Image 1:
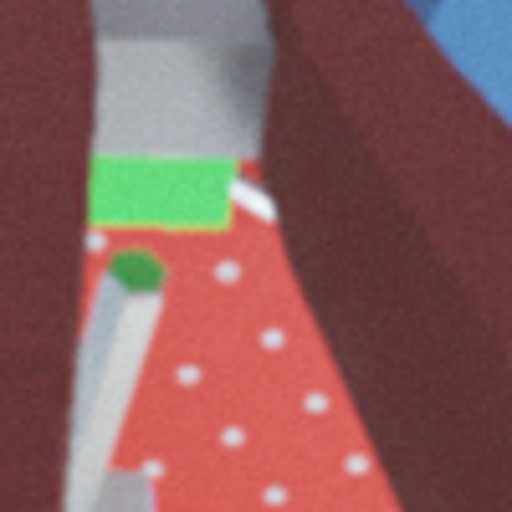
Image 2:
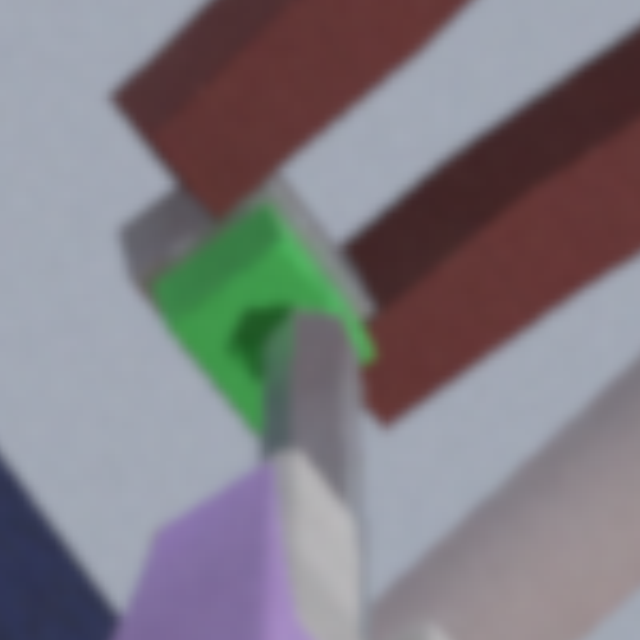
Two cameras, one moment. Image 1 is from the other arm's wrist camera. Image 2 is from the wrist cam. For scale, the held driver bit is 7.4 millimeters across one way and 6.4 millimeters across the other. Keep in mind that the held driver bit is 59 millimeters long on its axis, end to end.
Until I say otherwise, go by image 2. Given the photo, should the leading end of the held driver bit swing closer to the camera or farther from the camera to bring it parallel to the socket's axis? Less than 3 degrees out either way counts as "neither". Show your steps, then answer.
Leading end at [312, 346]
20 mm back along its center line: [311, 453]
If it were straight, that would be at [358, 456]
The difference has a component of 17.9 px closer to the camera
At about 12.38 px/mm, that's 17.9 / 12.38 = 1.4 mm
Its tail end leans asin(1.4 / 20) = 4° that way, so its leading end points farther from the camera
Answer: closer

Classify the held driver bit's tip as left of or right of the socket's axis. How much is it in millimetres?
right, 3.1 mm

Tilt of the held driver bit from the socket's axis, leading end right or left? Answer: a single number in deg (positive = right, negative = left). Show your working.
Leading end at [312, 346]
20 mm back along its center line: [311, 453]
If it were straight, that would be at [358, 456]
The difference has a component of 41.8 px left
At about 14.04 px/mm, that's 41.8 / 14.04 = 3.0 mm
Its tail end leans asin(3.0 / 20) = 9° that way, so its leading end points right
Answer: 9

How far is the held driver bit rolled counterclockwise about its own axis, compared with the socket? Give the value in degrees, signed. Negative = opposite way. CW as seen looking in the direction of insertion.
-12

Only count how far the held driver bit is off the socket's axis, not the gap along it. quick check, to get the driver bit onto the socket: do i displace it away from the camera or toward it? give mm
away from the camera, 2.1 mm

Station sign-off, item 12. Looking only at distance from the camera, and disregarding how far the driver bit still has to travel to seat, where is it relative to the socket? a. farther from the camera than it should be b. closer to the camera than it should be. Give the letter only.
b
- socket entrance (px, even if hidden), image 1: [152, 187]
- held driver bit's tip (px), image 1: [137, 270]
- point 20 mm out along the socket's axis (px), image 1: [138, 327]
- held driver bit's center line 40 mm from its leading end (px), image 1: [73, 479]
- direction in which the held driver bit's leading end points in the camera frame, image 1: [0.12, -0.70, -0.70]
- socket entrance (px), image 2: [270, 343]
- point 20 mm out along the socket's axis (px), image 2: [308, 447]
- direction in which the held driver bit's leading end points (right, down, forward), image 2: [0.00, -0.43, 0.91]
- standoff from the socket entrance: 8.1 mm
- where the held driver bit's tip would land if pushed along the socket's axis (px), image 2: [297, 308]
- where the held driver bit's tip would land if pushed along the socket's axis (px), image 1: [143, 211]

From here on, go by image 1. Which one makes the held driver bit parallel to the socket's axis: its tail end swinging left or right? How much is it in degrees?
right, 7 degrees

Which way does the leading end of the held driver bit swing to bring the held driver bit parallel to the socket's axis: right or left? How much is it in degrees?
left, 7 degrees
